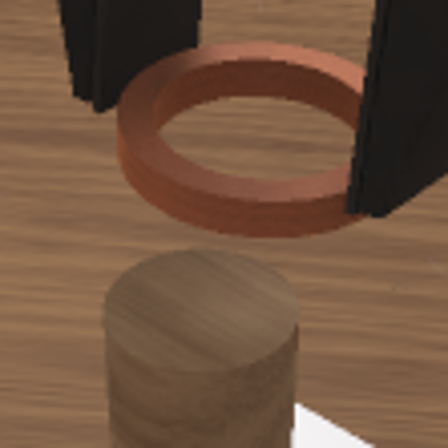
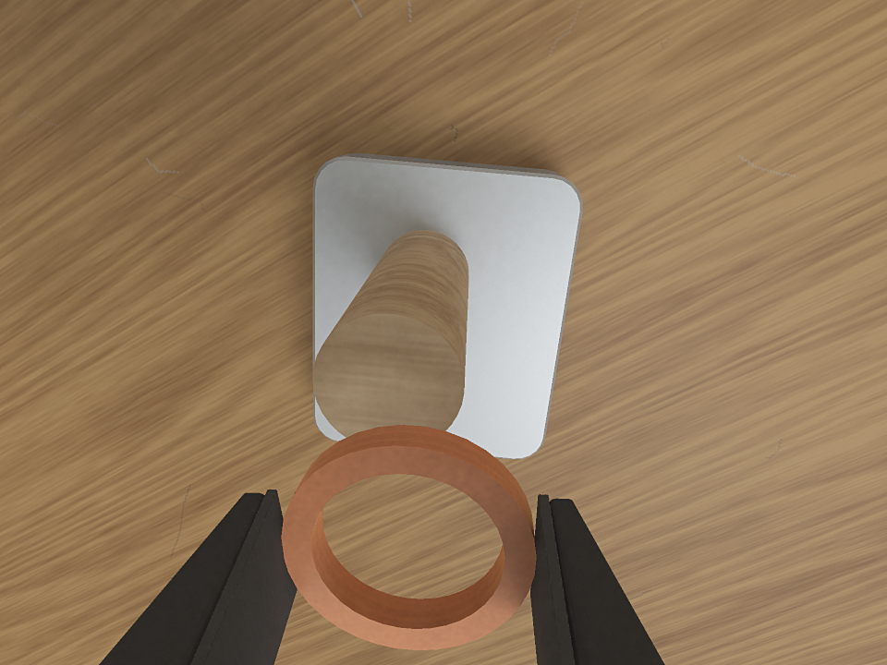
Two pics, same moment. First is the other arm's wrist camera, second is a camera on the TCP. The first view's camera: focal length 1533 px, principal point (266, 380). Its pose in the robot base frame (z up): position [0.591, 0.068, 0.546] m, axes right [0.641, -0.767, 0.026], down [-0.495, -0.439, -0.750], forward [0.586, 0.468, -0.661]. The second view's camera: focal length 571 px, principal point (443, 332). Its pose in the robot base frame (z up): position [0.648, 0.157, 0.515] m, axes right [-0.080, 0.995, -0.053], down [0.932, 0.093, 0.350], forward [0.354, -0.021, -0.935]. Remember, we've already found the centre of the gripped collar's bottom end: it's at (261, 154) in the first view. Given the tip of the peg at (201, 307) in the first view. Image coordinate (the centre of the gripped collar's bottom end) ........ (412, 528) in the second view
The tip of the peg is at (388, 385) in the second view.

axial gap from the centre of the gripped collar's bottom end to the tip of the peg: 0.88 cm
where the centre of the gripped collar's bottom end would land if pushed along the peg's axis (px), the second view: (418, 486)
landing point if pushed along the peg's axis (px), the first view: (259, 223)
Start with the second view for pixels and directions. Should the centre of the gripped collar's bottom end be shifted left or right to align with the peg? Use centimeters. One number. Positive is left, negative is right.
0.70
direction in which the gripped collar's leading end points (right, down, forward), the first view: [-0.06, 0.74, 0.67]
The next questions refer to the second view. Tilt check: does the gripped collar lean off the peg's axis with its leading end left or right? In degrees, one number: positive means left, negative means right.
-2
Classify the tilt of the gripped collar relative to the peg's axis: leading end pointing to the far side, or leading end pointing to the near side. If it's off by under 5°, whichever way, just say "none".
none
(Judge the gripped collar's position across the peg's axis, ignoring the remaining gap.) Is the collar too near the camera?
No
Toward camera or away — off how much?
14.1 mm away from the camera.
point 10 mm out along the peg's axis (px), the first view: (201, 226)
